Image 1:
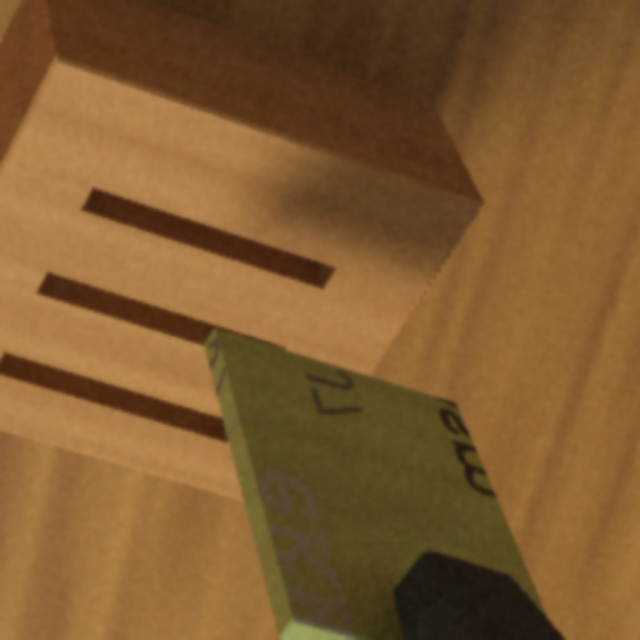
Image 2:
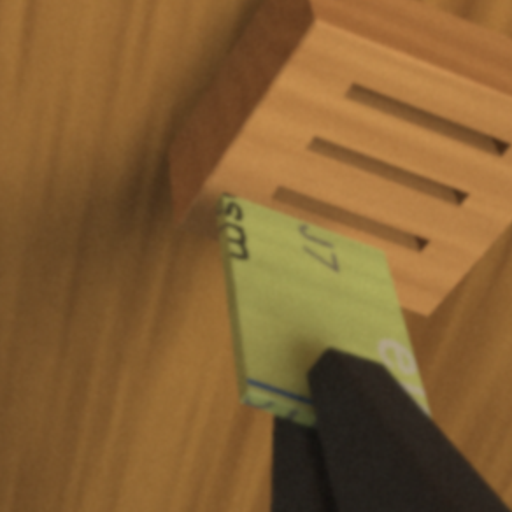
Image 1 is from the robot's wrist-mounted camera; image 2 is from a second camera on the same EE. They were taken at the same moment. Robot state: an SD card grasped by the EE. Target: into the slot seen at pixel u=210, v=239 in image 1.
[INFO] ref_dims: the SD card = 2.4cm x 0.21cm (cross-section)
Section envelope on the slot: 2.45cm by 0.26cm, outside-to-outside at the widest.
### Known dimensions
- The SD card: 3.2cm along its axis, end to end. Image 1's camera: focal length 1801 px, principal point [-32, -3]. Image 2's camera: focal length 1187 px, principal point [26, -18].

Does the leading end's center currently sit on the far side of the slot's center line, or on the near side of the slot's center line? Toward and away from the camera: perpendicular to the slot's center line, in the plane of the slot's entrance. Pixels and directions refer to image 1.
far side
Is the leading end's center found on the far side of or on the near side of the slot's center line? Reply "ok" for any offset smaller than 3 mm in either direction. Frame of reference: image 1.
far side
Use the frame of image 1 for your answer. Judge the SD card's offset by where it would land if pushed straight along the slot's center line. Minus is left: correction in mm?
-7 mm
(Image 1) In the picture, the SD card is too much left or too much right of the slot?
Too much right
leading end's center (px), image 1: [331, 373]
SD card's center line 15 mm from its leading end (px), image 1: [374, 497]
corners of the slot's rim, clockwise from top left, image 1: [92, 187], [337, 267], [323, 289], [80, 210]
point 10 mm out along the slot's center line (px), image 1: [229, 309]
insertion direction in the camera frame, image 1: [-0.05, -0.47, 0.88]
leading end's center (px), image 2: [300, 226]
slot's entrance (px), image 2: [350, 219]
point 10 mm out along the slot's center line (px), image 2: [364, 271]
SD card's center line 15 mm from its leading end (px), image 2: [317, 312]
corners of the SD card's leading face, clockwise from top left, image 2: [222, 190], [383, 250], [375, 260], [215, 201]
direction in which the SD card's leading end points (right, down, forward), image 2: [0.05, -0.52, 0.85]
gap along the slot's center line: 10 mm
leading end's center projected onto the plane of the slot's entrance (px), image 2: [289, 176]
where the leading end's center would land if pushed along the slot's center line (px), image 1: [307, 303]
